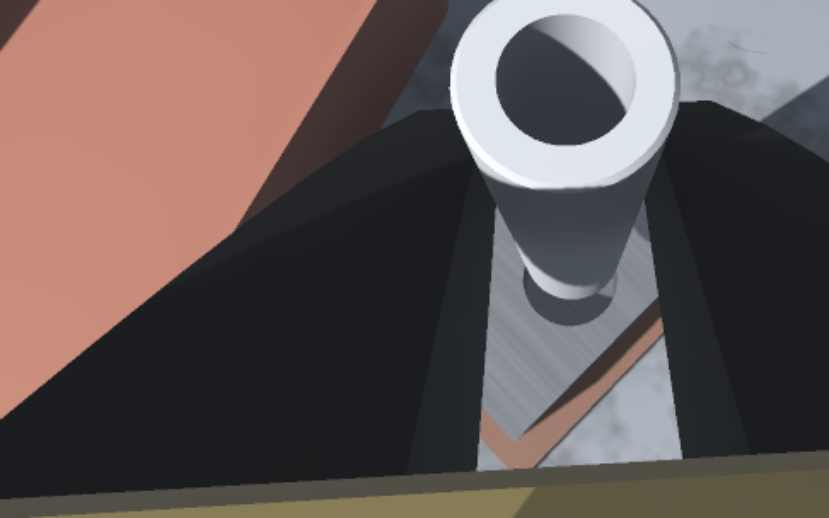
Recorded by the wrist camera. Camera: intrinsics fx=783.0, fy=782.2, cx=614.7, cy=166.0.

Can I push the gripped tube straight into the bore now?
Yes. It's lined up and straight, so push it straight in.
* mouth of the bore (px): (570, 278)
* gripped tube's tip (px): (572, 251)
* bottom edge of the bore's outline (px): (569, 326)
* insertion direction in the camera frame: [-0.06, 0.28, 0.96]
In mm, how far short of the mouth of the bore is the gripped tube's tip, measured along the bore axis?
Unclear from nearly end-on: probably 22 to 40 mm. A look from the side would settle it.
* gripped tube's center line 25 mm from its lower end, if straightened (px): (573, 221)
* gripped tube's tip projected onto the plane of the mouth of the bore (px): (571, 274)
